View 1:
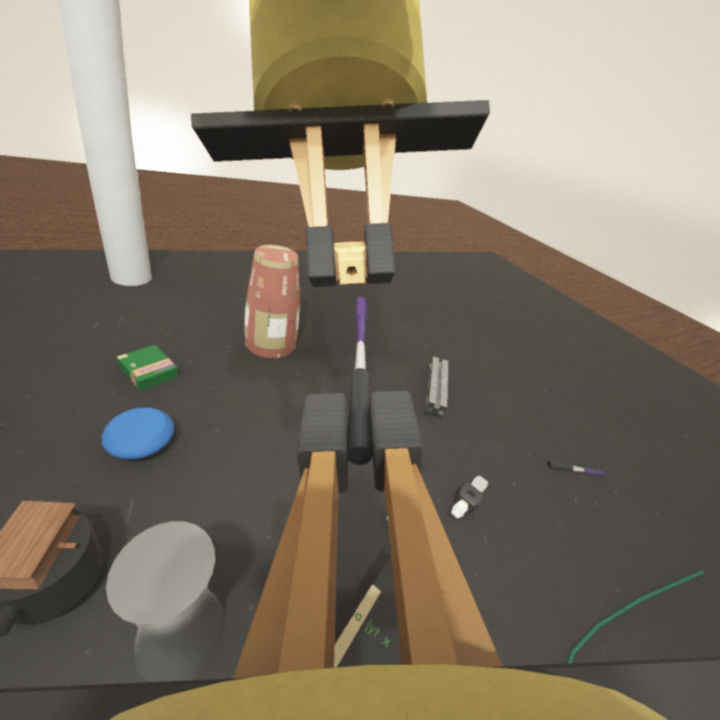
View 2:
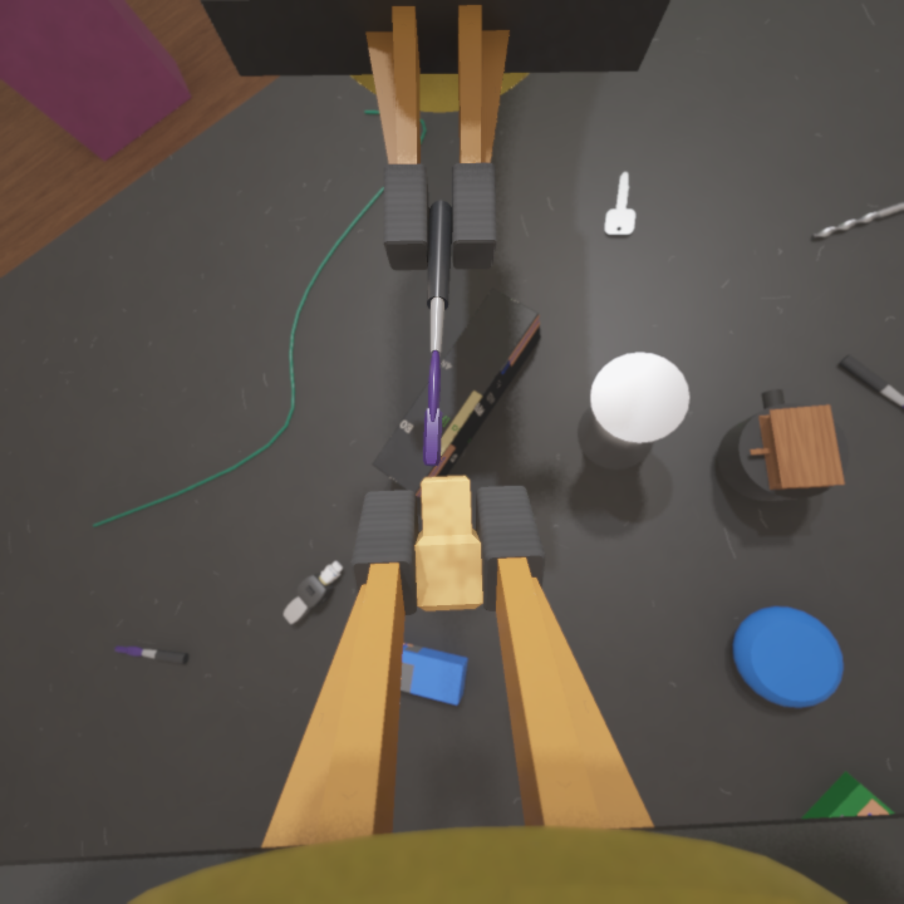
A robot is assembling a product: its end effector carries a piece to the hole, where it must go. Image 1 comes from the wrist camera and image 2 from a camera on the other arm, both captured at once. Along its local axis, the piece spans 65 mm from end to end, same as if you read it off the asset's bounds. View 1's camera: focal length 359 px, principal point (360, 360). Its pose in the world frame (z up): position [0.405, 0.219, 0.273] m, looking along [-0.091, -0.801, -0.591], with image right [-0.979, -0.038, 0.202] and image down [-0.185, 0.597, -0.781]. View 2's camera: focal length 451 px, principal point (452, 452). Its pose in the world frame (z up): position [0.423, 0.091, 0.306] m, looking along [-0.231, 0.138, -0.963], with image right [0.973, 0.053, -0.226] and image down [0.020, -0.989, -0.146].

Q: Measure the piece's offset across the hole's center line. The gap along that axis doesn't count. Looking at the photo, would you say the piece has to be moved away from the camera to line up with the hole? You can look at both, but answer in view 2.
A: No
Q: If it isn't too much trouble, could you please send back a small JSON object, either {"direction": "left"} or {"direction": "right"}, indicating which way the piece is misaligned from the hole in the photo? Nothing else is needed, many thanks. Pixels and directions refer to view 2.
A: {"direction": "left"}
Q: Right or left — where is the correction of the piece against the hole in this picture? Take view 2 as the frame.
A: Right
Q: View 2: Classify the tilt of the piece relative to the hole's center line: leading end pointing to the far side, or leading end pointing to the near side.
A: Near side
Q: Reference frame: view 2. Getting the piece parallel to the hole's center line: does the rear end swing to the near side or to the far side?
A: Near side
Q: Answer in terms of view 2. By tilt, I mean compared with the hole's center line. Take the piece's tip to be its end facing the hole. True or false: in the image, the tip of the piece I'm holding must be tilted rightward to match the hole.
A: True
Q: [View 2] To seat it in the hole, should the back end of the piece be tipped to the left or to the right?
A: left
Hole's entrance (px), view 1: (351, 271)
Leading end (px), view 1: (361, 299)
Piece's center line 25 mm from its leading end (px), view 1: (360, 344)
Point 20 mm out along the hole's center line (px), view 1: (353, 288)
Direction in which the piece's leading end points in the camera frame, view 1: [0.01, -0.68, 0.73]
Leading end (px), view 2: (431, 464)
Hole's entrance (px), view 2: (445, 478)
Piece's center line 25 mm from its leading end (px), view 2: (435, 358)
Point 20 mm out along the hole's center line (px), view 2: (441, 375)
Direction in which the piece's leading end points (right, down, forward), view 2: [-0.03, 0.97, -0.25]
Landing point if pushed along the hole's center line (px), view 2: (431, 475)
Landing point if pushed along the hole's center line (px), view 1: (360, 297)
